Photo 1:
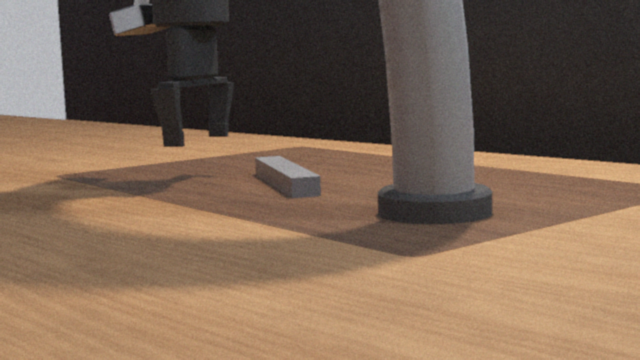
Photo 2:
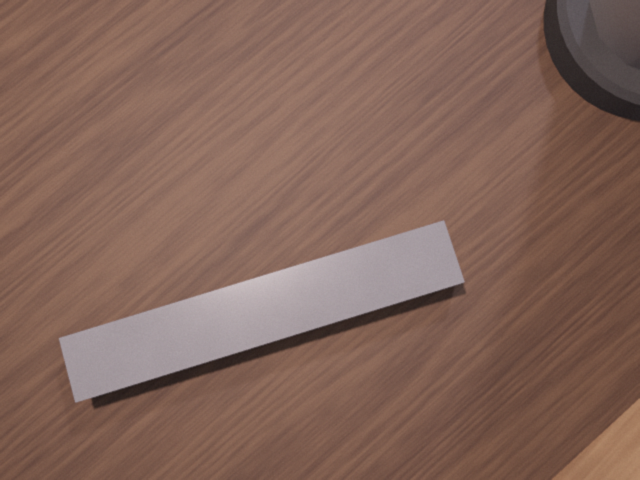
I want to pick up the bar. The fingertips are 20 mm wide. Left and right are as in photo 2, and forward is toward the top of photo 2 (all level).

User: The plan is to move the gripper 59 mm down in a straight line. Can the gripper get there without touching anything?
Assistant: No
